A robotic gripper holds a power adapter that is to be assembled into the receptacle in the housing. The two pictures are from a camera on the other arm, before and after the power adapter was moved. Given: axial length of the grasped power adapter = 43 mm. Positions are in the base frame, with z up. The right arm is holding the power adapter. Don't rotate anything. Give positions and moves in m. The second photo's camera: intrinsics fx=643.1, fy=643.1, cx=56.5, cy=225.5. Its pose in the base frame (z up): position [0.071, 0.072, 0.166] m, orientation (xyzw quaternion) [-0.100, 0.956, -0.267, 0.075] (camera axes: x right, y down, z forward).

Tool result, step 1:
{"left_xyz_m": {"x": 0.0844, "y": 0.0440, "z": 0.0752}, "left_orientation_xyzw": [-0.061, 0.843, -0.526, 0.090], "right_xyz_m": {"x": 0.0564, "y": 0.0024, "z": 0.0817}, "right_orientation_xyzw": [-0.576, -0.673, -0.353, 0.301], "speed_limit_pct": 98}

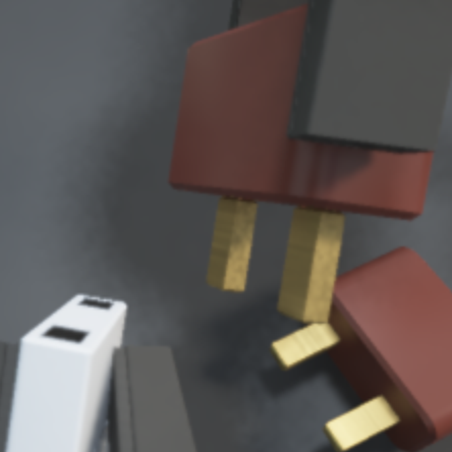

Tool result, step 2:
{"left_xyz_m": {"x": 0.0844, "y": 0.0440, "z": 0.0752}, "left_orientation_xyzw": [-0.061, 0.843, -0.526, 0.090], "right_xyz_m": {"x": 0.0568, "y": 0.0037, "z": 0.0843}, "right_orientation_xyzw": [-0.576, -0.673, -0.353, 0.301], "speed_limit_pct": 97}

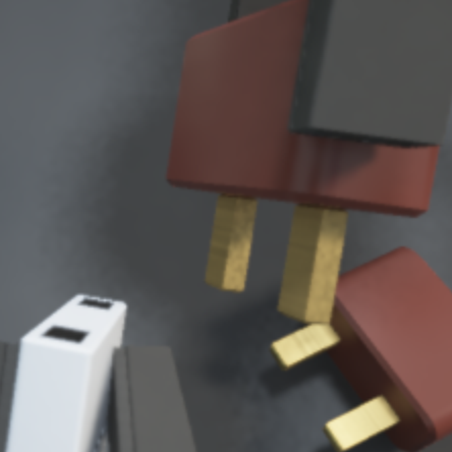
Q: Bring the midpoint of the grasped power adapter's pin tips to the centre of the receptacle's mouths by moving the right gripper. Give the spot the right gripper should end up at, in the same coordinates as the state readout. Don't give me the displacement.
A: {"x": 0.0813, "y": 0.0184, "z": 0.1006}
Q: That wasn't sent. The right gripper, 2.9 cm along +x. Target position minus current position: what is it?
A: {"x": 0.0290, "y": 0.0000, "z": 0.0000}
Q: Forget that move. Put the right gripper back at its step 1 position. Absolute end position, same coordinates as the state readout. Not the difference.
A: {"x": 0.0564, "y": 0.0024, "z": 0.0817}
